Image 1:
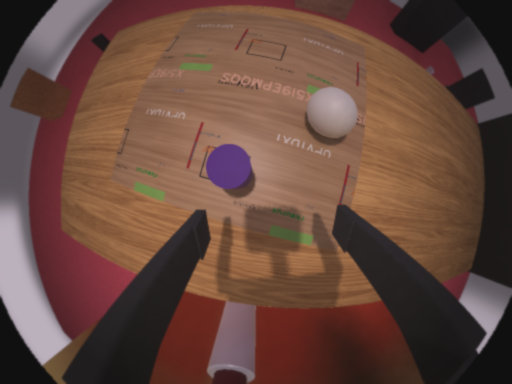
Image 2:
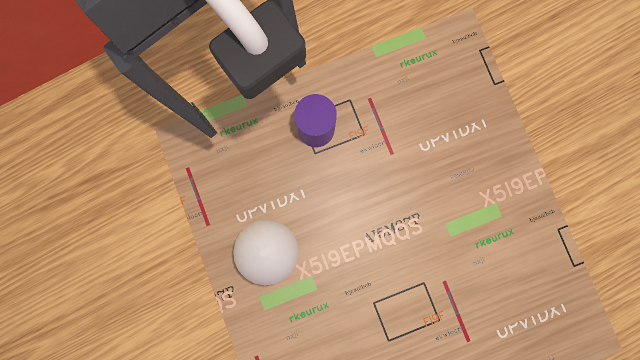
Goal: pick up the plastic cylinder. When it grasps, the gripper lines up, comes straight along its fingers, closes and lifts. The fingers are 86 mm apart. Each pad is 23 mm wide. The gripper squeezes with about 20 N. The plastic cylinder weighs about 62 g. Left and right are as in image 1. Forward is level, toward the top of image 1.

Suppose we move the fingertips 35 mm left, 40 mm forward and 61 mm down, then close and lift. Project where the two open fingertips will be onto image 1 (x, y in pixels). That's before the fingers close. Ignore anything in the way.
[192, 174] and [275, 170]

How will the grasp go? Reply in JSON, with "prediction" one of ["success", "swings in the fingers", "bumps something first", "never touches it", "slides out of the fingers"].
{"prediction": "success"}
